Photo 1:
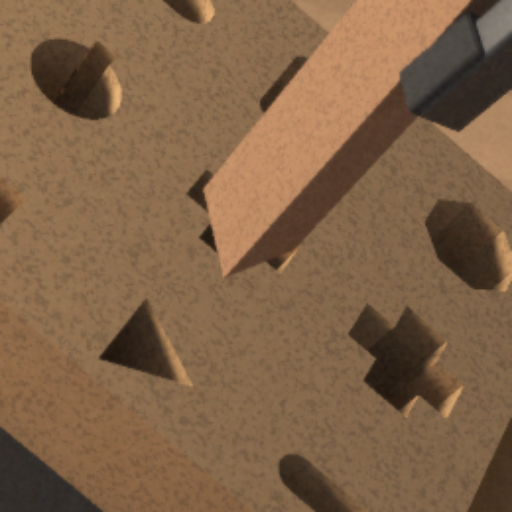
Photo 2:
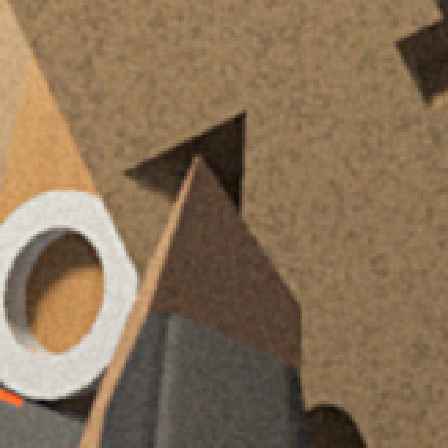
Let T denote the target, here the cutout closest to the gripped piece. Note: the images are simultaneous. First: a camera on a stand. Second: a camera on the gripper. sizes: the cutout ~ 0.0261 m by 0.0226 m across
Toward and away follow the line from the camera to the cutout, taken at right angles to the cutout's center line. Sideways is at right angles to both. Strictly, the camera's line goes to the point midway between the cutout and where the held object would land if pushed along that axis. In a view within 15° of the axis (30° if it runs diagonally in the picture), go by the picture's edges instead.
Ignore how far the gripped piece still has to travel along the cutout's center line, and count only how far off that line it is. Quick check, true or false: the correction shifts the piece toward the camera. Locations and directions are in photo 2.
False

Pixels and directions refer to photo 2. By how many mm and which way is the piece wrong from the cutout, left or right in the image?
4.8 mm right

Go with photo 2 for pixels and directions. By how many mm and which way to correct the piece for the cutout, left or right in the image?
4.8 mm left

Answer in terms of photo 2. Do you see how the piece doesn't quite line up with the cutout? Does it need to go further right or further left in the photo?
It needs to go further left.

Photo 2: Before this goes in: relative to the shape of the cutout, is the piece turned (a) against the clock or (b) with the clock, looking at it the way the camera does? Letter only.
a

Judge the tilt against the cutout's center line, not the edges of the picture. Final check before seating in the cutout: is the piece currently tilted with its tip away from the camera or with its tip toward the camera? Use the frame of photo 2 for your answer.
It is tilted with its tip 3° away from the camera.

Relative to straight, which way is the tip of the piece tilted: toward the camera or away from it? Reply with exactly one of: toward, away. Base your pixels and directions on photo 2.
away

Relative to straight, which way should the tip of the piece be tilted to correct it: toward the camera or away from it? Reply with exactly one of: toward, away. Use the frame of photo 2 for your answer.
toward
